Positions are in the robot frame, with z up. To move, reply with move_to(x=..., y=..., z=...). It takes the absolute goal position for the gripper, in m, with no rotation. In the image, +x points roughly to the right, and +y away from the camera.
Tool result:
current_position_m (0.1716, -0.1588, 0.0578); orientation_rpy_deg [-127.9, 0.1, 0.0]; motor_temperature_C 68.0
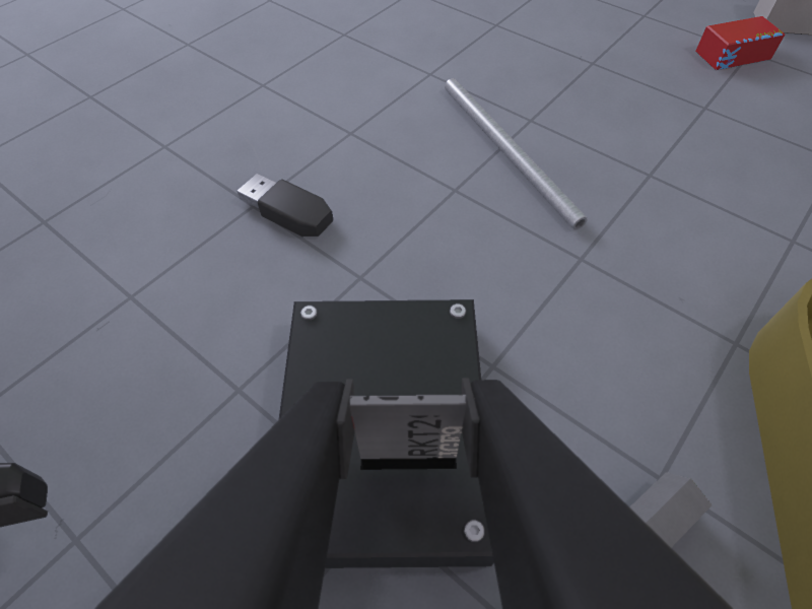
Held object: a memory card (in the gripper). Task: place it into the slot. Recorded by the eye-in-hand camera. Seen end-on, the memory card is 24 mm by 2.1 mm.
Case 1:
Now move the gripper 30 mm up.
move_to(x=0.1716, y=-0.1588, z=0.0878)
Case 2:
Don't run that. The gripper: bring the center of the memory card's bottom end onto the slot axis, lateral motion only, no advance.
move_to(x=0.1716, y=-0.1585, z=0.0578)
